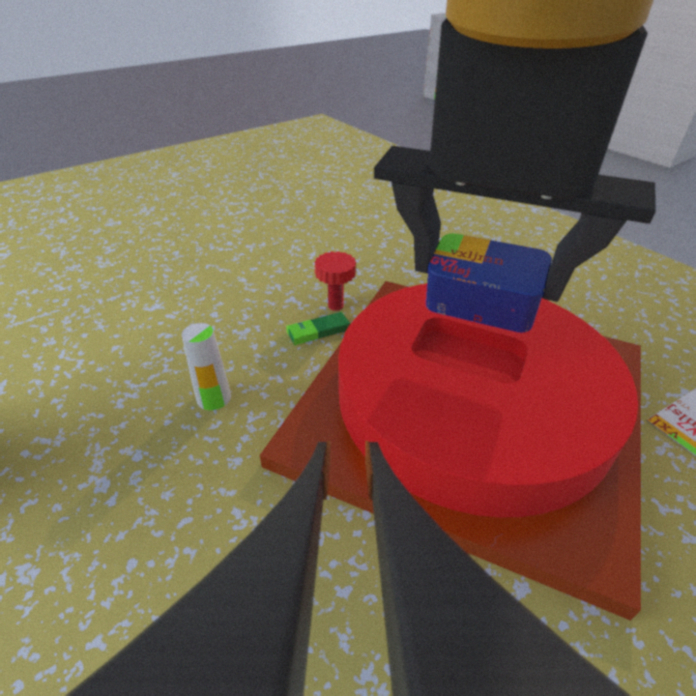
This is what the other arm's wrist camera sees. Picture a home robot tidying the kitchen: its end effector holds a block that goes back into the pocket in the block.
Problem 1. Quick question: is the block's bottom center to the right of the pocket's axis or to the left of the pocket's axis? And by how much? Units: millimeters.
Right, 1 mm
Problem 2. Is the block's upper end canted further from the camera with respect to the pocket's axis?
No
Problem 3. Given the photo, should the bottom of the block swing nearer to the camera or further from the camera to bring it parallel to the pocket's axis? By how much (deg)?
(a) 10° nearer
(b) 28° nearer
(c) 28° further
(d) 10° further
a
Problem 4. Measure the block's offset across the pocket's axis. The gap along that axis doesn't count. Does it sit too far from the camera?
Yes.
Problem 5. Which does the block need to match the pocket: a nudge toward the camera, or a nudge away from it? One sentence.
It needs a nudge toward the camera.
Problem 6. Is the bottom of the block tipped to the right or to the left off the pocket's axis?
Right
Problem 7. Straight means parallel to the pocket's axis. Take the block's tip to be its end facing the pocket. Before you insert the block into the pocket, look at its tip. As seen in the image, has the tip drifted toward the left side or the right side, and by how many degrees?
The right side, 2 degrees
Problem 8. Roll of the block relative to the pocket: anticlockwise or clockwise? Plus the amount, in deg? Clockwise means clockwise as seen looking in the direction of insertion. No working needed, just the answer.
Anticlockwise, 1°
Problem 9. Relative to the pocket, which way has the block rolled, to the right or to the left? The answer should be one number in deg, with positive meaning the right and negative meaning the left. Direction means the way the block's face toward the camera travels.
1
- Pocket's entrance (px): [469, 347]
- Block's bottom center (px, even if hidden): [482, 300]
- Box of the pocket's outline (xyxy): [406, 314, 530, 387]
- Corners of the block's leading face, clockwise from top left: [441, 270], [540, 291], [529, 335], [424, 310]
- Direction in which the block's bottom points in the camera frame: [0.07, 0.64, 0.77]
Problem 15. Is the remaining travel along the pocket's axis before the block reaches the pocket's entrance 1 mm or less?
No
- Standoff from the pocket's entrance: 29 mm
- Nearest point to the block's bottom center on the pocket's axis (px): [479, 305]
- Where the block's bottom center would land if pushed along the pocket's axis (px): [472, 342]
